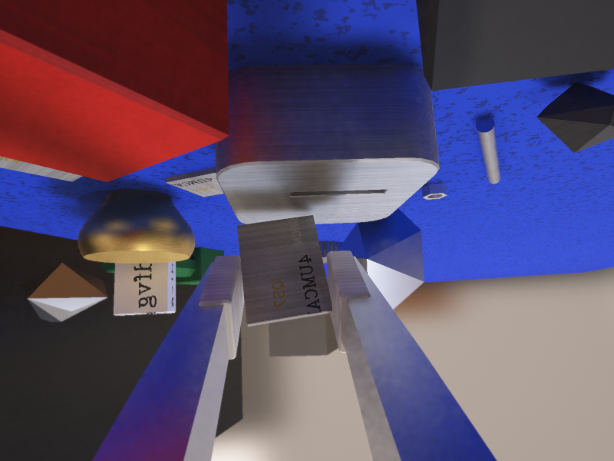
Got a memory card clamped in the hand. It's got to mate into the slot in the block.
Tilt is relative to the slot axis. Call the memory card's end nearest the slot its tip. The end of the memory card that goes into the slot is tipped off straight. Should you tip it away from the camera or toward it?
toward
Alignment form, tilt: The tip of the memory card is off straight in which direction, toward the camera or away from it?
The tip is off straight by 19° away from the camera.
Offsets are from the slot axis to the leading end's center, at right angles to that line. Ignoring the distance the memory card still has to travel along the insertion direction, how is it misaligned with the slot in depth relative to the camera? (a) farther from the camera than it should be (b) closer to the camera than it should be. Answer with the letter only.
a
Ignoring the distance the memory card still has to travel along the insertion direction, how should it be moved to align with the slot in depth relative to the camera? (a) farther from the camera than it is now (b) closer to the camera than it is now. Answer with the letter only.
b
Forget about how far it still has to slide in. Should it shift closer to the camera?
Yes
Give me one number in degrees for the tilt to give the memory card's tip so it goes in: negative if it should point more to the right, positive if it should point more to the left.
-7°
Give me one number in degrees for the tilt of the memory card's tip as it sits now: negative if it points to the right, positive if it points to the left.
+7°
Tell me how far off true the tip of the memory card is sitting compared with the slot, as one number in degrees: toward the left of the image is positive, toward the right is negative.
7°
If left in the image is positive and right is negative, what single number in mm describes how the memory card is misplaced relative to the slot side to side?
+18.7 mm
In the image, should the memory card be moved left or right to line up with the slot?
Right
